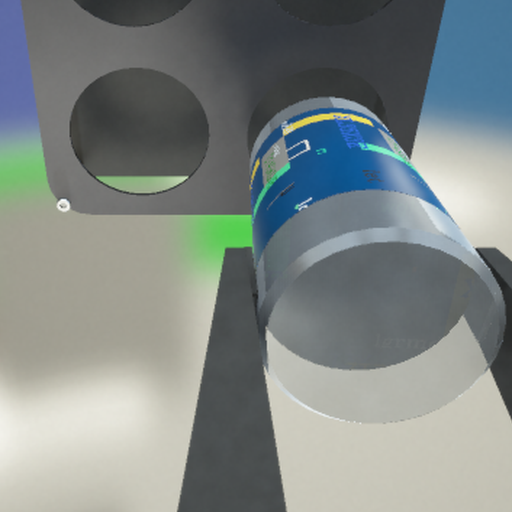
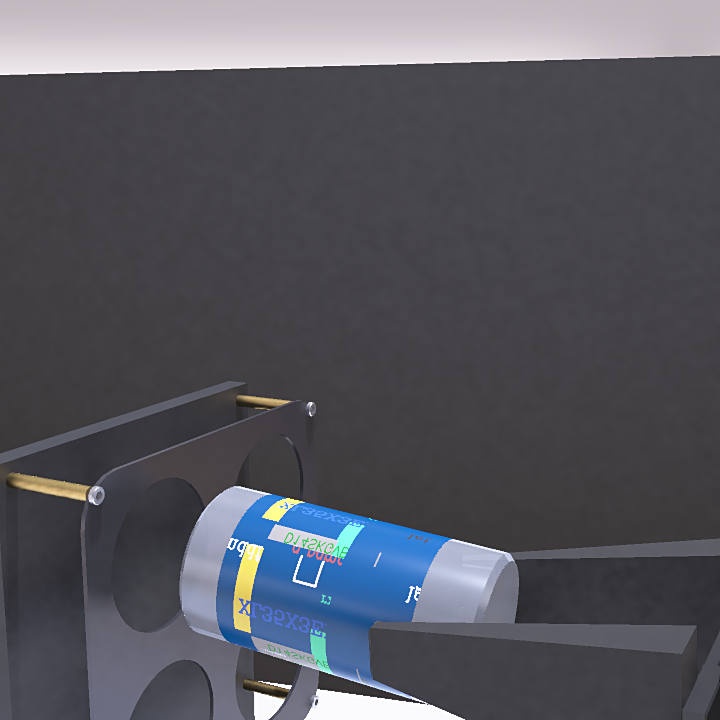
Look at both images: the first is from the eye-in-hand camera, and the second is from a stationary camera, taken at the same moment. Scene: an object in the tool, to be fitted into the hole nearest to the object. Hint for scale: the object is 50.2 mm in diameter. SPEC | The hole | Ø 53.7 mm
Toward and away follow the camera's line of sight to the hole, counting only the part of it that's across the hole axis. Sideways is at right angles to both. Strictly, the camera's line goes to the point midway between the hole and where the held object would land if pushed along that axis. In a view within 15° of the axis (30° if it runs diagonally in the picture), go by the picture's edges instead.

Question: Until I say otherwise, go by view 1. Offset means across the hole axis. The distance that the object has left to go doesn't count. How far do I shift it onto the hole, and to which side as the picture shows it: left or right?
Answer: 2.9 mm to the right
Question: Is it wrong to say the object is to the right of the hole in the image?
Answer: Yes
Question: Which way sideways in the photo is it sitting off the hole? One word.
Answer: left
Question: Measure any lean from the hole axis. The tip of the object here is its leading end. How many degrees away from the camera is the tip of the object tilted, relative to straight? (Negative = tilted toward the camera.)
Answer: 7°
